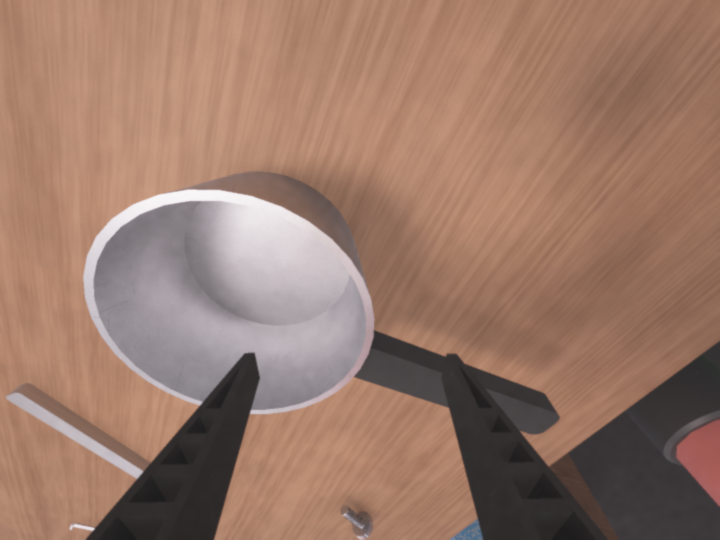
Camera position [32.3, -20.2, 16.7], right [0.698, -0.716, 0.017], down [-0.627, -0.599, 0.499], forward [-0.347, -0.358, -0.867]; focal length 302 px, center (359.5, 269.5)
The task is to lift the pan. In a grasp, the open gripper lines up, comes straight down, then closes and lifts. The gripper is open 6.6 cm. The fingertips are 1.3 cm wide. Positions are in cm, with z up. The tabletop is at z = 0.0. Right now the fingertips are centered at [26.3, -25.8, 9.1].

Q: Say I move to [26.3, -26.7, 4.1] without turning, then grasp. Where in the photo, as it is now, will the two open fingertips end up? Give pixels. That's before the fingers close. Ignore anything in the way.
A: [300, 296] and [430, 297]

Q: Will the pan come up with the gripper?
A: Yes.

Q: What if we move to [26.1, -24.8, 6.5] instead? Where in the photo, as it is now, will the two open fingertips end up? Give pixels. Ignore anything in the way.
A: [252, 306] and [410, 307]

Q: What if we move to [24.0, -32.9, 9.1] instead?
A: [358, 465] and [499, 464]

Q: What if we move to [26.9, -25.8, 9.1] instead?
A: [268, 356] and [458, 356]

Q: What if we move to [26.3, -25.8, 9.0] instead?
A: [258, 363] and [443, 363]
